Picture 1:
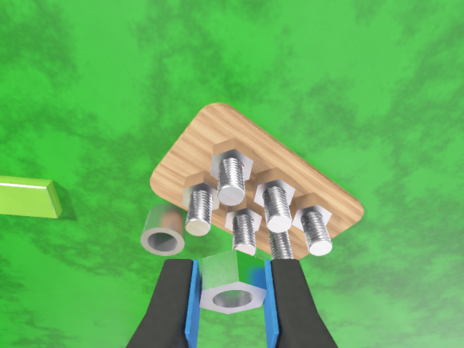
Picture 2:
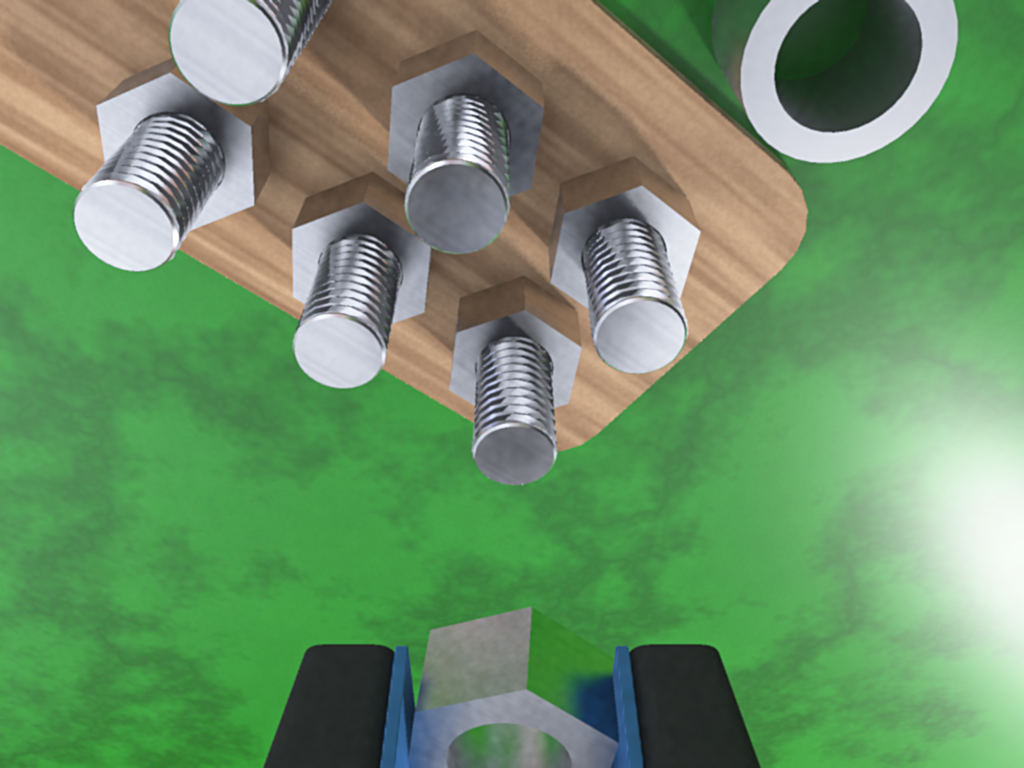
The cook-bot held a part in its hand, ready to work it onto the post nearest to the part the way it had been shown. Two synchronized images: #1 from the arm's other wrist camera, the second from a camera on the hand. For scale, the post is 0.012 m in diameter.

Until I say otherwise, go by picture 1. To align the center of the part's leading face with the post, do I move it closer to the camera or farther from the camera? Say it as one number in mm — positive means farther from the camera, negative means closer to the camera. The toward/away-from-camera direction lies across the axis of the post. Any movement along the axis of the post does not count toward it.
0.1
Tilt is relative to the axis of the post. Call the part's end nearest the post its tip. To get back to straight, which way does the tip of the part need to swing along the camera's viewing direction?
Away from the camera
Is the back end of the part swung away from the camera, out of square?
Yes
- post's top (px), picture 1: [231, 196]
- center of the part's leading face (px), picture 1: [230, 267]
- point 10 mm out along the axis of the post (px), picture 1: [231, 213]
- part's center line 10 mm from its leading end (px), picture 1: [233, 298]
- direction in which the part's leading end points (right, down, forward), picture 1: [-0.07, -0.68, 0.73]
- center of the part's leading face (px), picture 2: [515, 677]
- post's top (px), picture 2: [514, 456]
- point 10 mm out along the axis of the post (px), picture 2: [514, 509]
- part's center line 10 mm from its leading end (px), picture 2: [508, 761]
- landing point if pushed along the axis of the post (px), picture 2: [514, 456]
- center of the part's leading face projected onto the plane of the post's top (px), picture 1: [231, 196]
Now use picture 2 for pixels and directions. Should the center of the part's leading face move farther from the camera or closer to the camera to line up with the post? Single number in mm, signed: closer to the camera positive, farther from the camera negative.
0.1
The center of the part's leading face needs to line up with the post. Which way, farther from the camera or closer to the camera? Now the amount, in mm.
0.1 mm closer
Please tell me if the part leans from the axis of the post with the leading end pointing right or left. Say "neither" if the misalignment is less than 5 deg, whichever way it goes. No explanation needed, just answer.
neither
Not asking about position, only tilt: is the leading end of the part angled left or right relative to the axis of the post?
right
